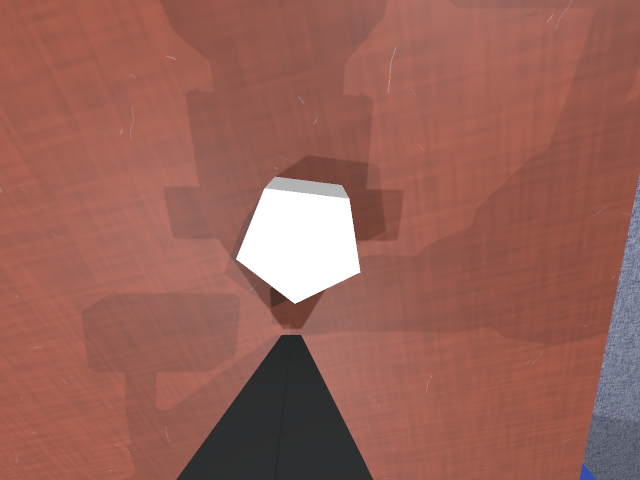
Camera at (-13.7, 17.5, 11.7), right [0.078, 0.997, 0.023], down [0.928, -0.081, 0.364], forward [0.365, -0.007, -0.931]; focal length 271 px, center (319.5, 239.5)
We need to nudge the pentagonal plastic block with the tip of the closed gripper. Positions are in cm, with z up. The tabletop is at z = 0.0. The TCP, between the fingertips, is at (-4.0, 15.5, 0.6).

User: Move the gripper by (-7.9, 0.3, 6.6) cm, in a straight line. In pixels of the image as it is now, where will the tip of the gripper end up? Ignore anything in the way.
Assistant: (231, 246)

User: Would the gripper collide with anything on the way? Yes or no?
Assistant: No

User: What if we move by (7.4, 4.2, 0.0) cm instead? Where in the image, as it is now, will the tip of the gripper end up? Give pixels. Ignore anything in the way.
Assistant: (373, 431)
